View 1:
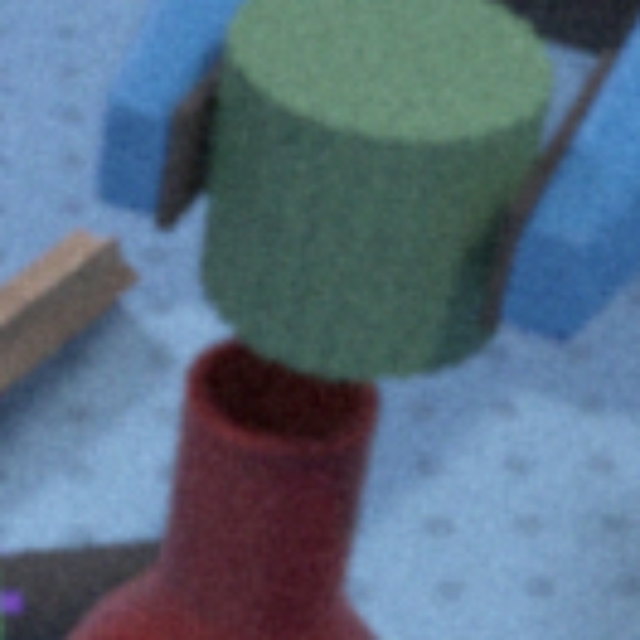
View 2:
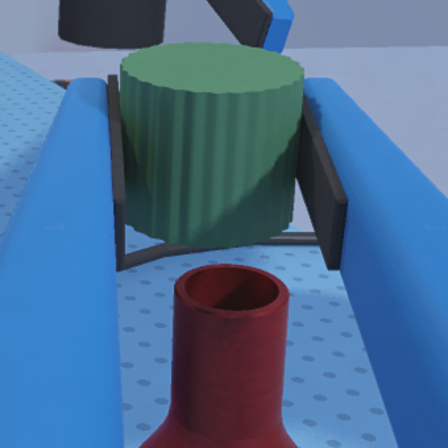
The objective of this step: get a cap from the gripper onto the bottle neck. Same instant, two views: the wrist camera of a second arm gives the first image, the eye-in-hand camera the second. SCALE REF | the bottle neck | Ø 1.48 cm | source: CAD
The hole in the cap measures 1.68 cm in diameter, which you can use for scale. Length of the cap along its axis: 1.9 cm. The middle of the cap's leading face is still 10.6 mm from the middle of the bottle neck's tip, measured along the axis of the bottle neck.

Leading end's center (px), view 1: (351, 288)
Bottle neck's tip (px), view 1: (283, 387)
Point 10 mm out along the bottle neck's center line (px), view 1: (301, 276)
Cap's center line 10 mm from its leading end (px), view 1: (372, 167)
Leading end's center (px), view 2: (204, 210)
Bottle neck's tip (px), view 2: (231, 288)
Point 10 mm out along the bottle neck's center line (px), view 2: (234, 216)
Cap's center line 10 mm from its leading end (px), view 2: (208, 135)
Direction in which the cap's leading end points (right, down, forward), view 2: [-0.01, 0.94, 0.33]
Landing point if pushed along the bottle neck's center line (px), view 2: (201, 286)
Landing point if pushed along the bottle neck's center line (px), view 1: (330, 406)
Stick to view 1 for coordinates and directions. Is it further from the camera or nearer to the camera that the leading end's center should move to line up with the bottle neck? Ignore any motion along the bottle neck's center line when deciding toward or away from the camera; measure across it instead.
Further
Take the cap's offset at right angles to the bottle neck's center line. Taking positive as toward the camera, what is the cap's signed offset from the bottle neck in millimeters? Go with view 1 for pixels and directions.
+1.3 mm
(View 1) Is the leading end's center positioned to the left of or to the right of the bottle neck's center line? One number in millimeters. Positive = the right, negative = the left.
3.6
